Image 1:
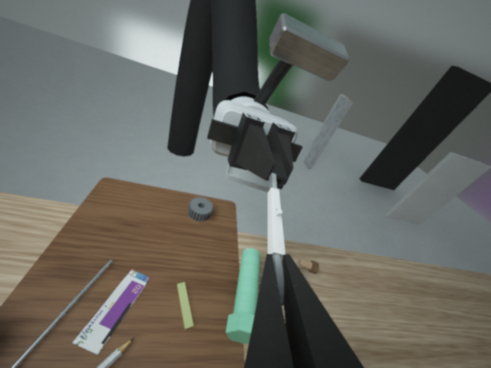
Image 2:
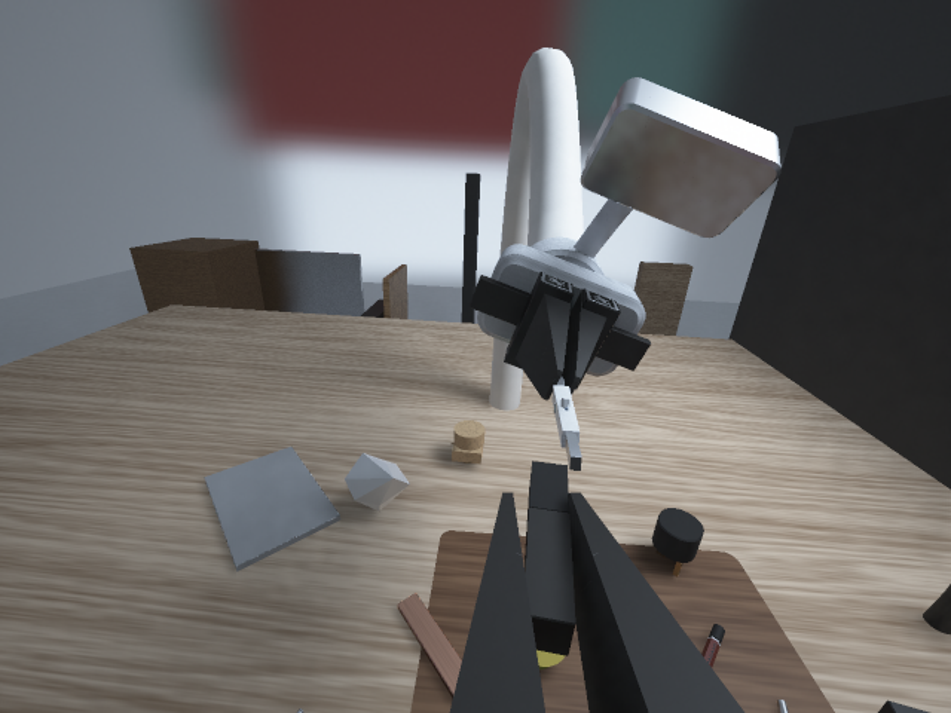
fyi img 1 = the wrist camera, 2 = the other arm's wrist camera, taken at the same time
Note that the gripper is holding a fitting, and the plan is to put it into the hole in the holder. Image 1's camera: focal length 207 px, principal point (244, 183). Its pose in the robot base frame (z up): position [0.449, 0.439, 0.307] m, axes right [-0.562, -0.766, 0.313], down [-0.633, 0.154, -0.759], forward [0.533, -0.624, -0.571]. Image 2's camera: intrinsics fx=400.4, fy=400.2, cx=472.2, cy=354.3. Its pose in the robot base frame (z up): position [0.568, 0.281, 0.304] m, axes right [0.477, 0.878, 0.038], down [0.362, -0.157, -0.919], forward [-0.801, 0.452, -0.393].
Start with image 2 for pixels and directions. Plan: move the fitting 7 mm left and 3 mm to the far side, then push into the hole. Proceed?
No. Swing the fitting's back end 3 deg right and 13 deg to the near side, pivoting on its tip. Twist it 3 deg counterclockwise, as seen from its back end. Then make that move, and guide it straight in.

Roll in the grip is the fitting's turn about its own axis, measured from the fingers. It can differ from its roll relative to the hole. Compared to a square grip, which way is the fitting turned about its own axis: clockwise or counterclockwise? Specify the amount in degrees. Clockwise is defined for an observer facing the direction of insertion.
Unclear from this view: probably between 34 deg clockwise and 4 deg clockwise. I'd look again from closer, or from another side.

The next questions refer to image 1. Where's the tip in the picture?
(272, 175)

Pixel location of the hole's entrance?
(278, 182)

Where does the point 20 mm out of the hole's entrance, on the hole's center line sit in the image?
(283, 201)

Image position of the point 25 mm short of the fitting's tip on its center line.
(274, 206)

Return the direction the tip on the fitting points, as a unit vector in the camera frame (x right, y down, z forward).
[0.06, -0.71, 0.70]

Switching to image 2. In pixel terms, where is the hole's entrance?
(547, 476)

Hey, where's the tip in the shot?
(575, 463)

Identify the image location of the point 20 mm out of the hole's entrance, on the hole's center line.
(548, 427)

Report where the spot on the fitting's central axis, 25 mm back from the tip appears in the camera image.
(567, 423)

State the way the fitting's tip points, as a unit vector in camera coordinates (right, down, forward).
[-0.14, 0.23, -0.96]

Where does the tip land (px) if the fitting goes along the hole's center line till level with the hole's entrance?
(576, 467)

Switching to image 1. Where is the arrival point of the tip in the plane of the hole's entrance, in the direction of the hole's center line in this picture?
(272, 174)
